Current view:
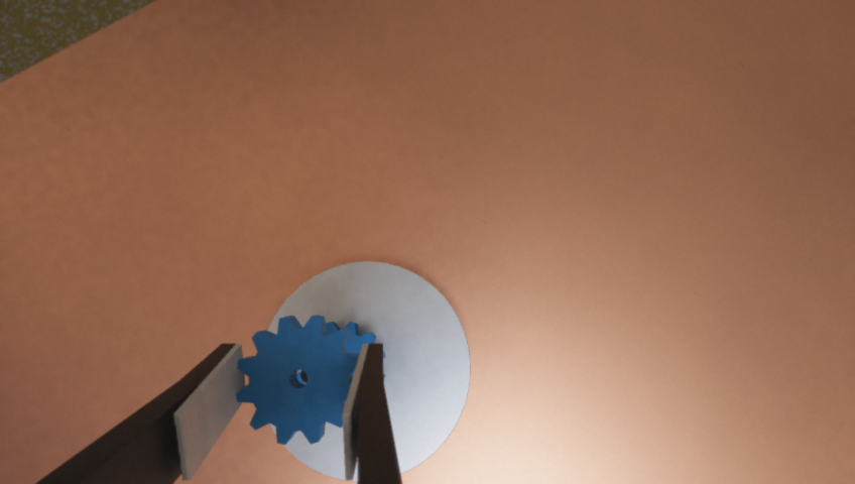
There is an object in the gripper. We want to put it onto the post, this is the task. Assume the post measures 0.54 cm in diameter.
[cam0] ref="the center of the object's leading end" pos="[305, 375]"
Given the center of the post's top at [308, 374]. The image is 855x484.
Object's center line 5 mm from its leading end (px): [301, 377]
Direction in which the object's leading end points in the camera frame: [-0.01, 0.13, 0.99]
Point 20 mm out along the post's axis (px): [289, 379]
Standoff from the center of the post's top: 3.7 mm
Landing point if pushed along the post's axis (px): [308, 374]
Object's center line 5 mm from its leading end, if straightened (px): [300, 376]
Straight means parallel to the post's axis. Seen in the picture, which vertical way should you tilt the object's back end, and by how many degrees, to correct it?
Up, 5°
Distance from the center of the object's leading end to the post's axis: 0.1 mm
